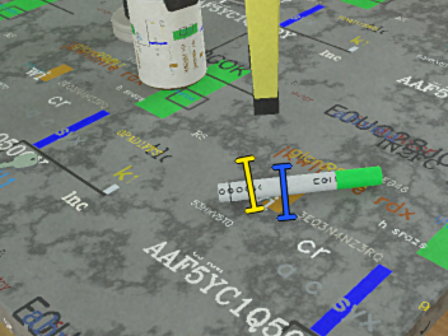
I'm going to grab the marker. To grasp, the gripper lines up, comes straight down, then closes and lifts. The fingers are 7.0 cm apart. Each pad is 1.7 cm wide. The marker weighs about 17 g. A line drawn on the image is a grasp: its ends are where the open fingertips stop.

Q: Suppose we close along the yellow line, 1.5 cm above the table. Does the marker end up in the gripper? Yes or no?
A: No
